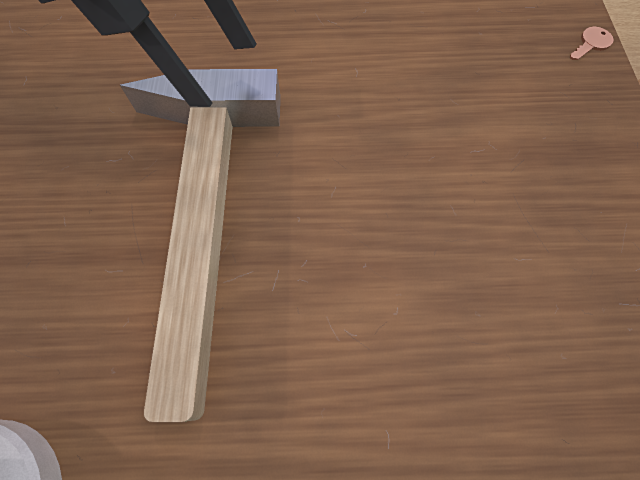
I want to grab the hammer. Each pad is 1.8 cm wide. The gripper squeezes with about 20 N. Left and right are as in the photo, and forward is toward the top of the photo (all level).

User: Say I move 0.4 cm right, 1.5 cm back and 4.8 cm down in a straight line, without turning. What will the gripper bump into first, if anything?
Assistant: The hammer
